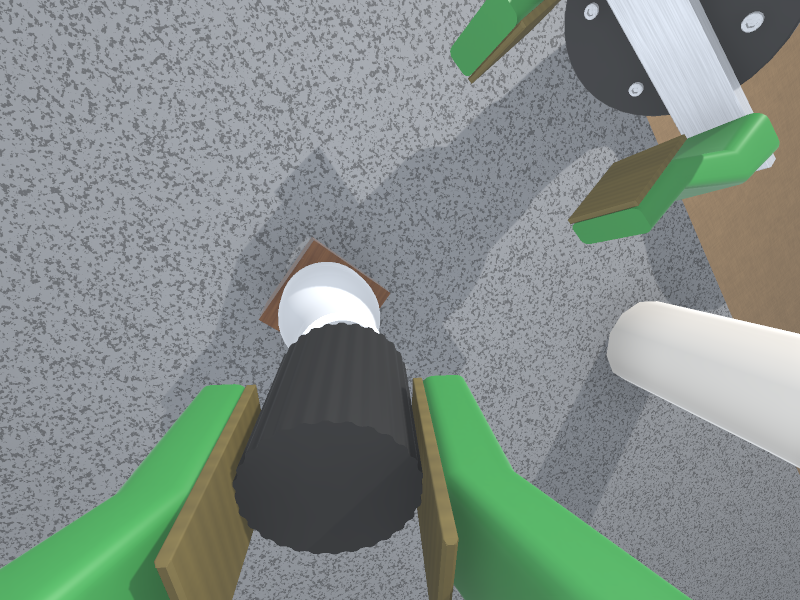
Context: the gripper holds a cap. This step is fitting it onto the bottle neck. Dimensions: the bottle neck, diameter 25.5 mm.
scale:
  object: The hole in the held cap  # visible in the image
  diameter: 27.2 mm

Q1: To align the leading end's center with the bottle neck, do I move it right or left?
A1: Right

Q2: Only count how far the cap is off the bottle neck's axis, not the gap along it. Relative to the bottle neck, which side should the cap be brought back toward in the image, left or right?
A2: Right

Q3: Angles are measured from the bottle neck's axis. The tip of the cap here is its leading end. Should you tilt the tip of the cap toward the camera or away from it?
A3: away

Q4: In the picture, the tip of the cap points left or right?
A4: right

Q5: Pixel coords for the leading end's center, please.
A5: [344, 378]

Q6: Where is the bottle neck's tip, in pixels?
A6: [341, 355]

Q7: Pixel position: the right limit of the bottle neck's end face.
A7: [381, 343]

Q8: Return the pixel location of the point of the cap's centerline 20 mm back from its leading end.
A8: [337, 439]

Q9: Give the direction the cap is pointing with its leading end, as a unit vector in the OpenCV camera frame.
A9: [-0.08, -0.39, 0.92]

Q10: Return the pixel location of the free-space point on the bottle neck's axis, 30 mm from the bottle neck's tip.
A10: [356, 406]

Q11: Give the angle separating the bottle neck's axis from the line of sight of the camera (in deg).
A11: 22

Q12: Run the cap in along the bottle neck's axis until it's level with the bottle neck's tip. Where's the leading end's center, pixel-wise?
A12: [338, 355]

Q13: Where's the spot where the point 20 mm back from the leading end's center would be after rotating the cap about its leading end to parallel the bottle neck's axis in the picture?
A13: [355, 421]
